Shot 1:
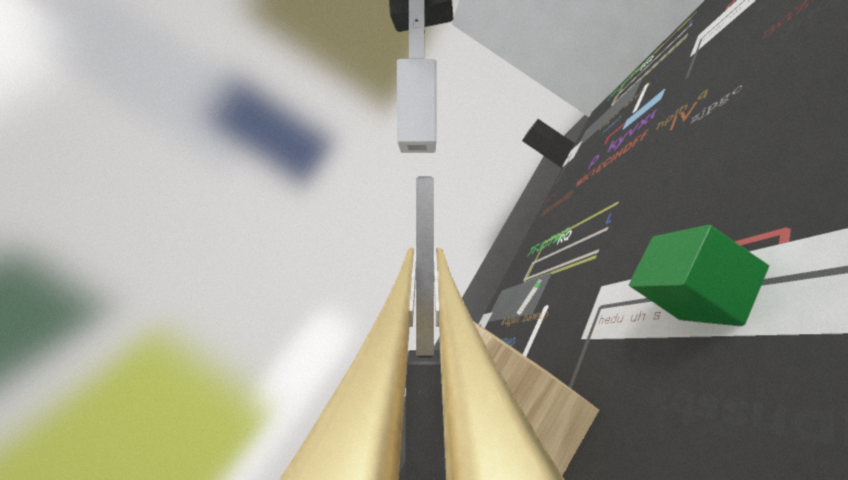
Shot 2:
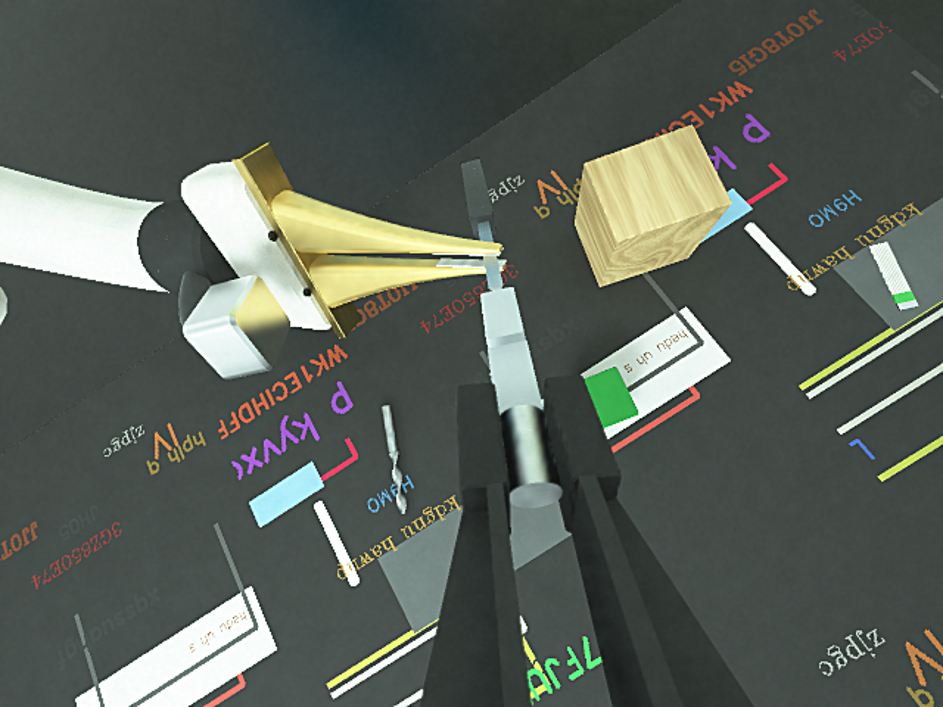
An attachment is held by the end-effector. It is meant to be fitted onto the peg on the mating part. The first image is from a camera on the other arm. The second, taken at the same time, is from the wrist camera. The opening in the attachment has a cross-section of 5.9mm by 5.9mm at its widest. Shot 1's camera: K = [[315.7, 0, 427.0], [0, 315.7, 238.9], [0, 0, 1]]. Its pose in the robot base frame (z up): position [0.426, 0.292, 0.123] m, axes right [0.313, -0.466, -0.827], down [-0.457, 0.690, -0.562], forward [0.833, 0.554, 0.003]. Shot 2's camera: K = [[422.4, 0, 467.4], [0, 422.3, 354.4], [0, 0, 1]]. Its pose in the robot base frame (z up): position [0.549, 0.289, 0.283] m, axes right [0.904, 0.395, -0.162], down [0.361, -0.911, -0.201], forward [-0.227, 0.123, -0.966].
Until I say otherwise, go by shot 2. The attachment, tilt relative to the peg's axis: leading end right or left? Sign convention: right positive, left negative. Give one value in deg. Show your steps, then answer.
Leading end at [499, 303]
50 mm back along its center line: [520, 414]
If it were straight, that would be at [522, 414]
The difference has a component of 2.1 px left
At about 3.81 px/mm, that's 2.1 / 3.81 = 0.6 mm
Its rear end leans asin(0.6 / 50) = 1° that way, so its leading end points right
Answer: +1
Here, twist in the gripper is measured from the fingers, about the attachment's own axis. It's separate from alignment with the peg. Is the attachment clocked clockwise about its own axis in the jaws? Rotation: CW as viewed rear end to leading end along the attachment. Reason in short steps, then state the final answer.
Across its leading end, its midline runs from [483, 306] to [515, 299]
Square in the fingers, that would run from [483, 304] to [516, 301]
So it's rolled about 9° counterclockwise
Answer: No
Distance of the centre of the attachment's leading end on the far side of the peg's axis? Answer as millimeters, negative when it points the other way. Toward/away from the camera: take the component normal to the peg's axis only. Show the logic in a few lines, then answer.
Shot 2: leading end at [499, 303], peg at [497, 293]
Shot 1: leading end at [417, 147], peg at [425, 177]
Let g be the gap along the axis, d the offset away from shot 2's camera, and s the offset to the right in shot 2
s ≈ 0.1 mm
In shot 2 it looks 3.3 mm out along the axis: 0.58 g + 0.82 d = 3.3
In shot 1 it looks 8.9 mm out along the axis: 0.98 g + 0.01 d - 0.21 s = 8.9
Solving: g = 9.1 mm, d = -2.4 mm
Answer: -2.4
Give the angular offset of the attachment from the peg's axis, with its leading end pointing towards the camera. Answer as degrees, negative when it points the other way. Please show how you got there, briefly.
If it were straight, the attachment would be seen about 37° from end-on
It's seen about 37° from end-on
Its rear end leans 37 - 37 = 0°
Answer: 0
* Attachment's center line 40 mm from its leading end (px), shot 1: [417, 19]
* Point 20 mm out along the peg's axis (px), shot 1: [425, 113]
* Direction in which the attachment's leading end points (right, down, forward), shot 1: [0.00, 1.00, 0.00]
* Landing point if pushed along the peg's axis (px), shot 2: [496, 288]
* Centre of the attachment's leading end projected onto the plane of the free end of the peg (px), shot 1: [417, 177]
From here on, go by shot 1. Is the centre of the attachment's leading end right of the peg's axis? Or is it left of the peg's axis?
Left
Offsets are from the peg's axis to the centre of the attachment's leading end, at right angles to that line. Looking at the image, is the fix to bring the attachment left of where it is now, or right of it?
The fix is to bring it right.
